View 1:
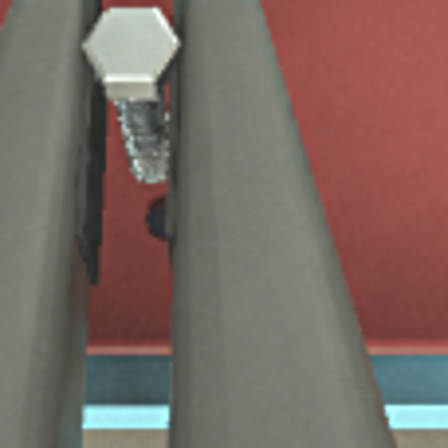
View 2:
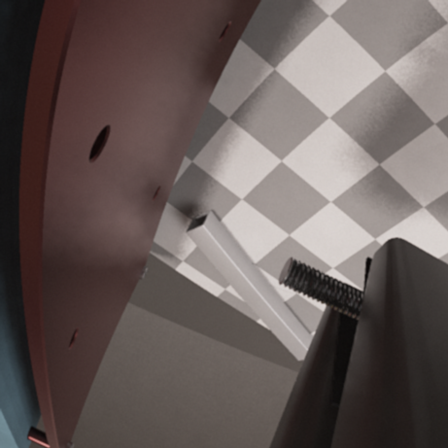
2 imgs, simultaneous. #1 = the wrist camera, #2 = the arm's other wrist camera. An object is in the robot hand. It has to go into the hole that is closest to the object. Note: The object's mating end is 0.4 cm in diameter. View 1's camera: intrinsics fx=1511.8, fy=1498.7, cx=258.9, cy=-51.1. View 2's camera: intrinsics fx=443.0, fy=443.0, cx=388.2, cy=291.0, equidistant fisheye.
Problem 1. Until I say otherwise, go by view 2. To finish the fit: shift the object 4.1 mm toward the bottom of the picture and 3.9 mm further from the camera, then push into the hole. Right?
Not yet. That move goes the wrong way. Move the object 4.1 mm toward the top of the picture and 3.9 mm further from the camera. Then slide it straight in.
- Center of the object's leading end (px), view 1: x=151, y=162
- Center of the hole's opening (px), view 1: x=168, y=216
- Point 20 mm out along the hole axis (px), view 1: x=157, y=144
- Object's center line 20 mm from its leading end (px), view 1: x=134, y=65
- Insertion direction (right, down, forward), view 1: [0.00, 0.50, 0.87]
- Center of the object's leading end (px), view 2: x=284, y=270
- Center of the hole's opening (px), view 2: x=99, y=143
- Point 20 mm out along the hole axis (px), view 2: x=229, y=207
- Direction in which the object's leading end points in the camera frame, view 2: [-0.82, -0.40, -0.42]
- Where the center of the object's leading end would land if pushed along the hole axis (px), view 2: x=77, y=169
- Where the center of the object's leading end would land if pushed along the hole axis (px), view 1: x=169, y=267
